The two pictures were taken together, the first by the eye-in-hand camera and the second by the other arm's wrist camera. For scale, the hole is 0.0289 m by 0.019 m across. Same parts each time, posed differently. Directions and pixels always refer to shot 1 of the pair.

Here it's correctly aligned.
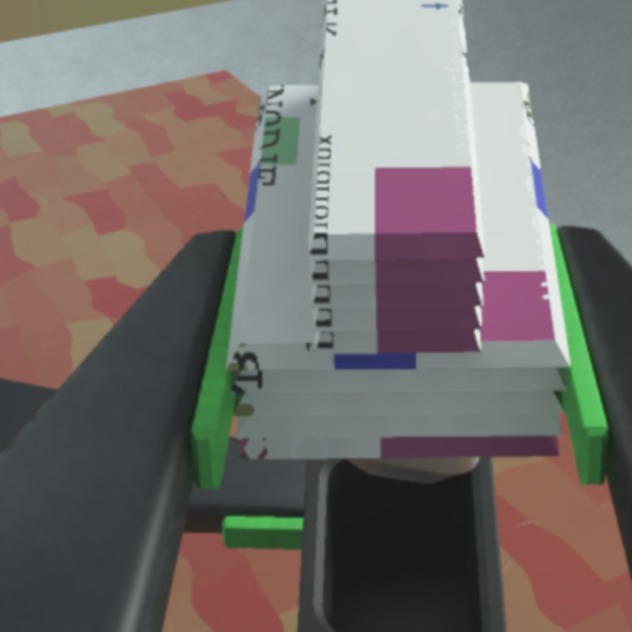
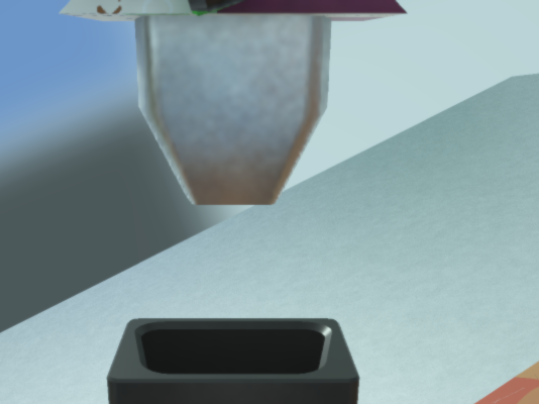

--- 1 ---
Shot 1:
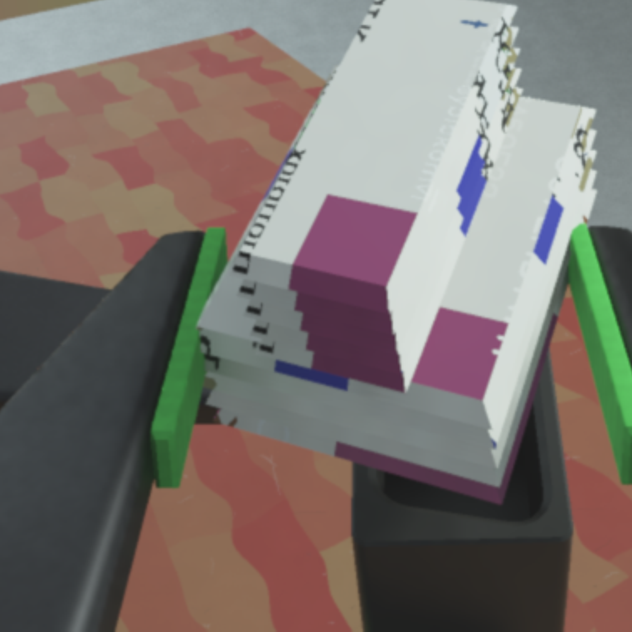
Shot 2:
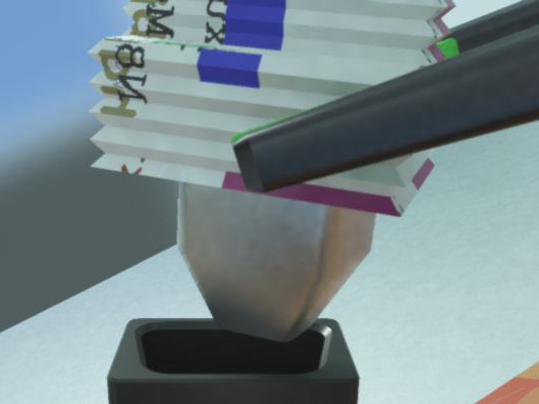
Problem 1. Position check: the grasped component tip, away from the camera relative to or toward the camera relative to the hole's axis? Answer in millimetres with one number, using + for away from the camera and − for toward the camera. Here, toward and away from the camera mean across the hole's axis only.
-4.0
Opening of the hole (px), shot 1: [454, 406]
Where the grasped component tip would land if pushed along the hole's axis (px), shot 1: [437, 435]
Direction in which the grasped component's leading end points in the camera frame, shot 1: [0.13, 0.74, 0.66]
